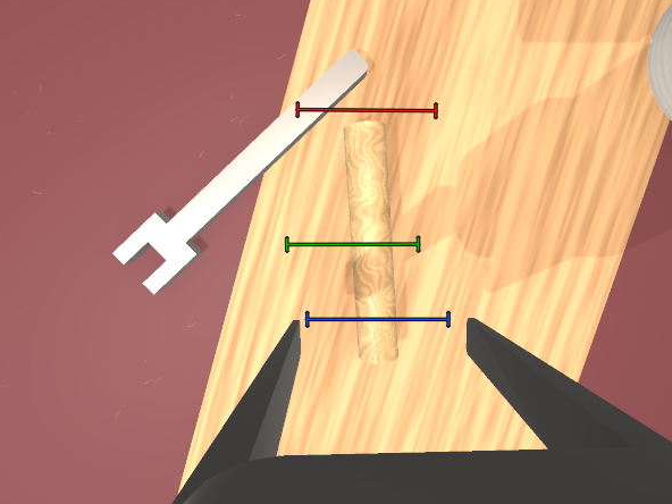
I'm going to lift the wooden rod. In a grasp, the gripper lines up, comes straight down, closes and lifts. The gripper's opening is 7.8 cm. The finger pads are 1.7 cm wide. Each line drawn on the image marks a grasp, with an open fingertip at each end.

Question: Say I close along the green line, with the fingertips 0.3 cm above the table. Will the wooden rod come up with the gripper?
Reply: Yes
